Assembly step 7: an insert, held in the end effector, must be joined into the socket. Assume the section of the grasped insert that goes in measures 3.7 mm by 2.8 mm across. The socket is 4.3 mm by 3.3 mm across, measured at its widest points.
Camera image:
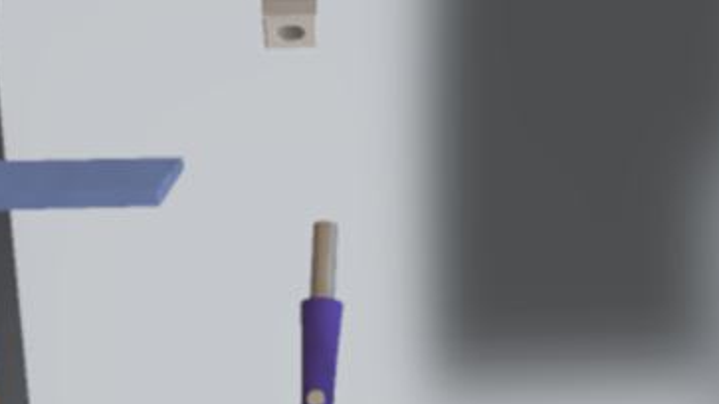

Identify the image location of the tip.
(325, 224)
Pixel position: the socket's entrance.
(290, 33)
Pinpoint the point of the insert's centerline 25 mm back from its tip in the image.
(318, 386)
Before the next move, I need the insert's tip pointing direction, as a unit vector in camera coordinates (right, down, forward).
[0.04, -0.96, 0.29]
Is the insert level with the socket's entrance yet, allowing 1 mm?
no
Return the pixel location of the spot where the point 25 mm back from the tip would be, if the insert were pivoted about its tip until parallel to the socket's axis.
(330, 380)
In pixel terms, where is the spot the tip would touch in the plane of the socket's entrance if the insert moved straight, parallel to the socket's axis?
(319, 62)
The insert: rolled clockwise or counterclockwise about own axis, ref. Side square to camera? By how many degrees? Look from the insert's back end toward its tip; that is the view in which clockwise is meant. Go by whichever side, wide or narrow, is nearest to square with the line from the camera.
Hard to tell from this view: probably between 22° clockwise and 7° counterclockwise. I'd look again from closer, or from another side.
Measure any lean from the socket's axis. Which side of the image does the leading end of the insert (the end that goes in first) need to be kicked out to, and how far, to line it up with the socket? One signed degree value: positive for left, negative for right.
4°
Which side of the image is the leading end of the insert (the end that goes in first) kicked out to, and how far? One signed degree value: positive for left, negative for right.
-4°
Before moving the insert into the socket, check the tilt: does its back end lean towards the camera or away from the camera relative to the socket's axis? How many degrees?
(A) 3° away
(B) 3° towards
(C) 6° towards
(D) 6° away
D
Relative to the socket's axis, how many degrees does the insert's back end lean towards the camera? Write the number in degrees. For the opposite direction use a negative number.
-6
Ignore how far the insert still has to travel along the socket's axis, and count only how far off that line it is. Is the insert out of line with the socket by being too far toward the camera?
No
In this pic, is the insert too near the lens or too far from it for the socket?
Too far
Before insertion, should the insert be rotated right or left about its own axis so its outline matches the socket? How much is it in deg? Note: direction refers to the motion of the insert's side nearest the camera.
Unclear from this view: probably between 9° left and 19° right. A closer look or another angle would help.
